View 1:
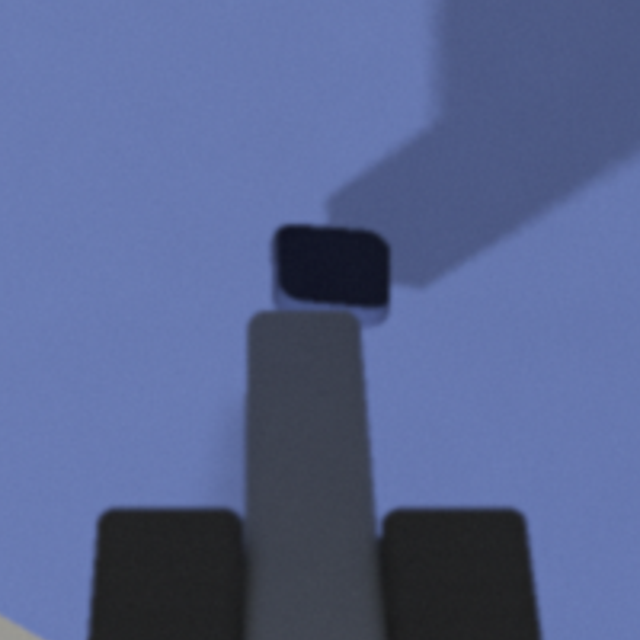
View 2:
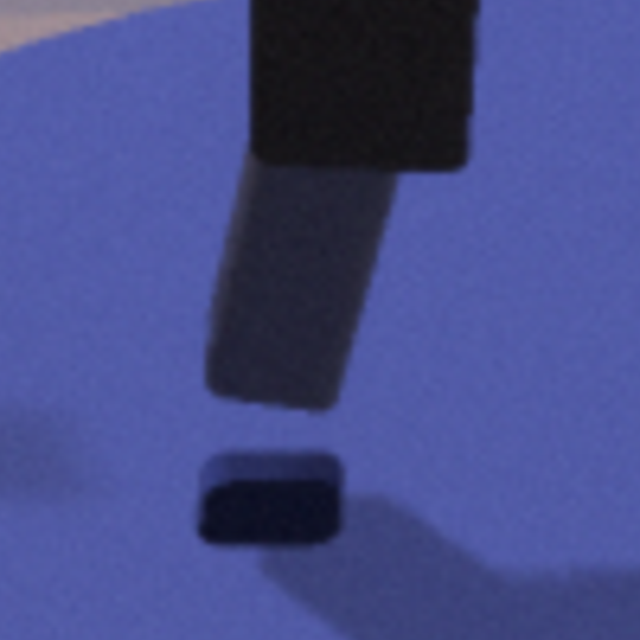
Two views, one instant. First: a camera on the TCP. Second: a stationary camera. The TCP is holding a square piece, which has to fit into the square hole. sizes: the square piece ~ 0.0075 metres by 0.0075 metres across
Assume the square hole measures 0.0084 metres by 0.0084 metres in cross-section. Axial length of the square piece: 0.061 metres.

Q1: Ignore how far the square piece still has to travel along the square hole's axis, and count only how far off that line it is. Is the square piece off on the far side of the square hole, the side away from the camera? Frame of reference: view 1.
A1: No

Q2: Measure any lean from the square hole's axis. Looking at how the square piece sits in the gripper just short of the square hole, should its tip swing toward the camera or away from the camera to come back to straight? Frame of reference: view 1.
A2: Its tip should swing 15° toward the camera.

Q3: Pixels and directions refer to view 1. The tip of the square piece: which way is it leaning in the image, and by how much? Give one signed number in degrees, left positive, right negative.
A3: 8°

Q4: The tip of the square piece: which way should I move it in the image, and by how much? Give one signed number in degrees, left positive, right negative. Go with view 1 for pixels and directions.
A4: -8°

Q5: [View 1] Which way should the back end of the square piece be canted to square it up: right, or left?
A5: It should be canted left.
